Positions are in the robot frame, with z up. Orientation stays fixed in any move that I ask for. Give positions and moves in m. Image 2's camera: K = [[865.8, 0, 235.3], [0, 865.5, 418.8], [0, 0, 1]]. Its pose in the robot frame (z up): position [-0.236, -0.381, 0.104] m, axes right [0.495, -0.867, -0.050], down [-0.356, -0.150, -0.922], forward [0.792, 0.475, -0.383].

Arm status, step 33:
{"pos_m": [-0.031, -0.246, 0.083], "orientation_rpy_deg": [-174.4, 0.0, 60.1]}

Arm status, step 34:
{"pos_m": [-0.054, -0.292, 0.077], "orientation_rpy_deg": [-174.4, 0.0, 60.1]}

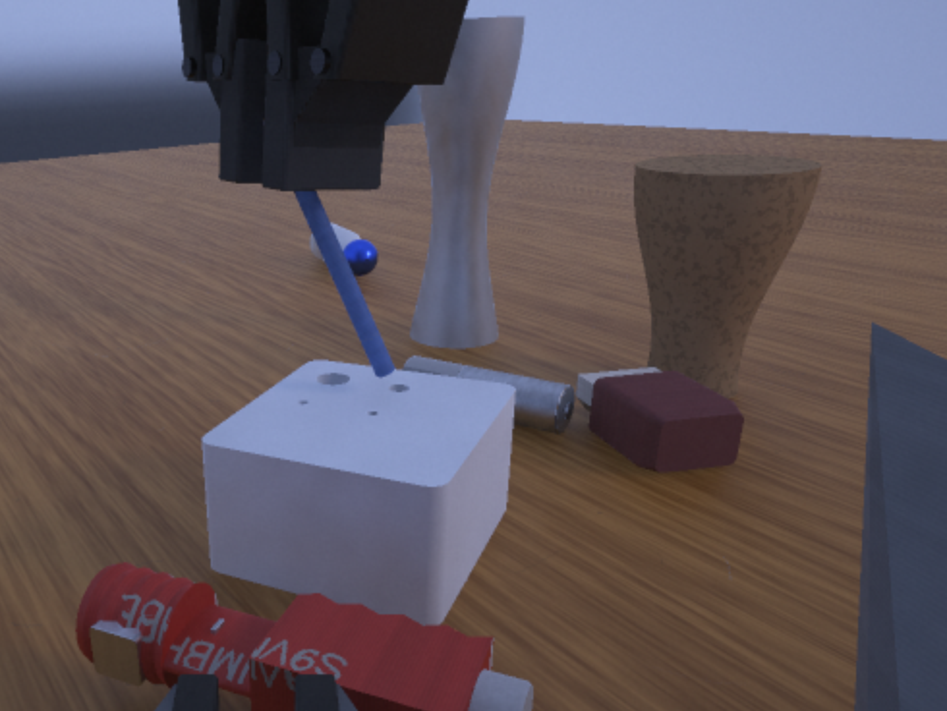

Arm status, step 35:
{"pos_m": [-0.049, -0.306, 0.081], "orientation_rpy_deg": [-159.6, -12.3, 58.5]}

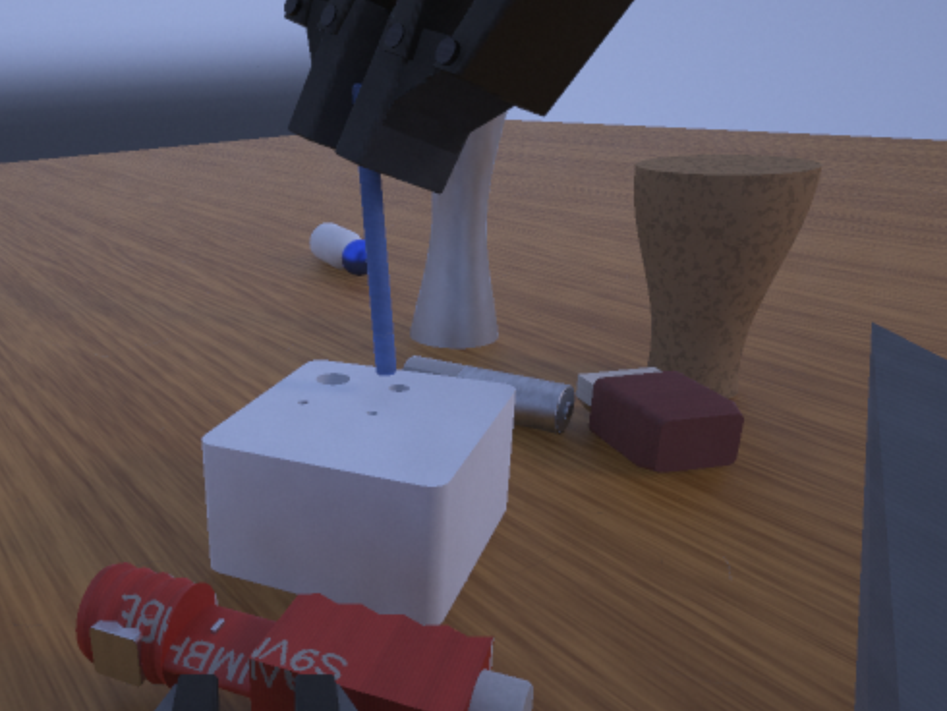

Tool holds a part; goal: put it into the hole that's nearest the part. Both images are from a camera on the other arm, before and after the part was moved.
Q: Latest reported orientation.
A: [-159.6, -12.3, 58.5]
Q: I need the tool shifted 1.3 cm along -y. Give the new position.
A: [-0.049, -0.319, 0.081]
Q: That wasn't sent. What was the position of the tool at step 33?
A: [-0.031, -0.246, 0.083]
